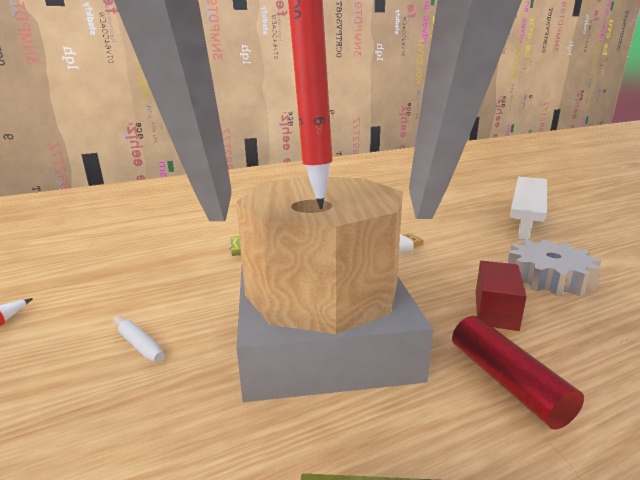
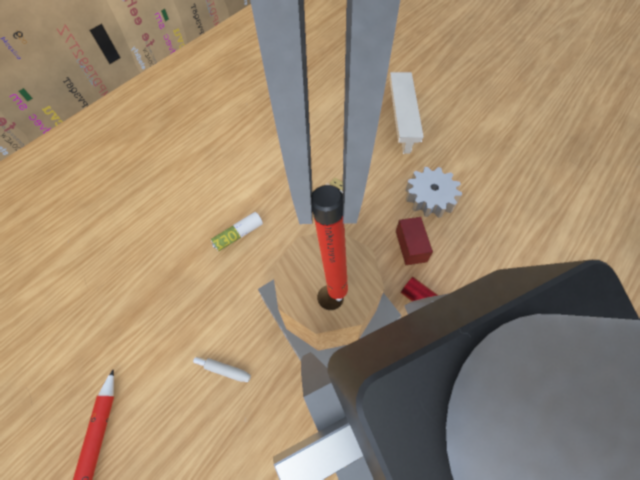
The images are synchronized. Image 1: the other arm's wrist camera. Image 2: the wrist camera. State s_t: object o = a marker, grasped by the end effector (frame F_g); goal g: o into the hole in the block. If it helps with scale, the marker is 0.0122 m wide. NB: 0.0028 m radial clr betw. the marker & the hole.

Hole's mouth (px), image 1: (311, 205)
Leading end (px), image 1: (321, 208)
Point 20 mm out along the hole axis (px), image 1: (310, 159)
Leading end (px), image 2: (339, 300)
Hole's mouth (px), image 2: (330, 297)
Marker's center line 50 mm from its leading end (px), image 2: (335, 268)
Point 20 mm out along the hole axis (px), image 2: (330, 285)
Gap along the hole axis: 0.2 mm
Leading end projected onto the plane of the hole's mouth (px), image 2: (339, 300)
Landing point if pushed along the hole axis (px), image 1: (321, 209)

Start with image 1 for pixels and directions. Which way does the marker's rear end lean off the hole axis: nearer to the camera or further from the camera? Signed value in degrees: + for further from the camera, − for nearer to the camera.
1

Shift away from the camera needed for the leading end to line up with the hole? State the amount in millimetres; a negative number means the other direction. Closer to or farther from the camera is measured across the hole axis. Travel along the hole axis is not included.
4.5

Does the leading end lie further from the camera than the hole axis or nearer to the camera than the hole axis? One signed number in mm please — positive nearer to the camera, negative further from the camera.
4.5

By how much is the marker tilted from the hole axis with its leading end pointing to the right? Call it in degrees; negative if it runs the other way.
3

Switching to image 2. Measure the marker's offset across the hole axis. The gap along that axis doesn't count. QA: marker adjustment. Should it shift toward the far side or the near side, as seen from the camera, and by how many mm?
Far side, 1.9 mm

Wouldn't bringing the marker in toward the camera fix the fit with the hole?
No
